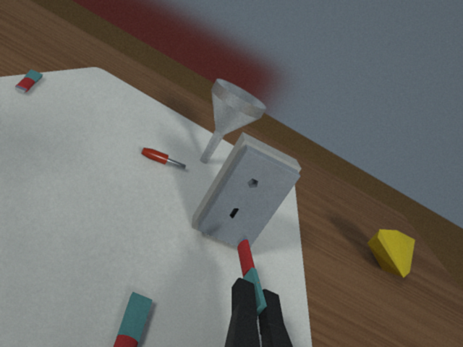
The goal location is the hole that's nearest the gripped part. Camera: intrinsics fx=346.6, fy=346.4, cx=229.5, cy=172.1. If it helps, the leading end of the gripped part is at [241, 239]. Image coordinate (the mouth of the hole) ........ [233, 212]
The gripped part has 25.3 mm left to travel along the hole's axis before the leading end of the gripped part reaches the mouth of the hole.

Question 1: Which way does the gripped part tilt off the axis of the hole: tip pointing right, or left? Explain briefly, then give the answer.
Tip at [241, 239]
50 mm back along its center line: [257, 311]
If it were straight, that would be at [251, 307]
The difference has a component of 5.6 px right
At about 2.21 px/mm, that's 5.6 / 2.21 = 2.5 mm
Its tail end leans asin(2.5 / 50) = 3° that way, so its tip points left
Final answer: Left
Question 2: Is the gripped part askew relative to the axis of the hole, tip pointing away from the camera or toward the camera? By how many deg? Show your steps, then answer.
If it were straight, the gripped part would be seen about 37° from end-on
It's seen about 41° from end-on
Its tail end leans 41 - 37 = 4° away from the camera, so its tip points toward the camera
Final answer: Toward, 4°
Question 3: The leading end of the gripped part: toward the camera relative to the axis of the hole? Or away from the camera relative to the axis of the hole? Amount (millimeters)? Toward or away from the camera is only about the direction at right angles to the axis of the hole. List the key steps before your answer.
Tip at [241, 239], hole at [233, 212]
Gap along the axis ≈ 25.3 mm
Pushed straight in, it lands at [238, 215]
Its miss has a component of 3.0 px away from the camera
Scale that way ≈ 1.31 px/mm
Offset = 3.0 / 1.31 = 2.3 mm
Final answer: Away, 2.3 mm
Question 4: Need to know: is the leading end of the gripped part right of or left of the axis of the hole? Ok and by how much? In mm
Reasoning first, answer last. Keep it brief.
Tip at [241, 239], hole at [233, 212]
Gap along the axis ≈ 25.3 mm
Pushed straight in, it lands at [238, 215]
Its miss has a component of 3.8 px right
Scale that way ≈ 1.55 px/mm
Offset = 3.8 / 1.55 = 2.5 mm
Final answer: Right, 2.5 mm
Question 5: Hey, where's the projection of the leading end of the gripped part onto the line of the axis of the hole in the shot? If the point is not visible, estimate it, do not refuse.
[236, 236]
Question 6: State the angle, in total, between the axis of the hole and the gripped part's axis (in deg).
5°
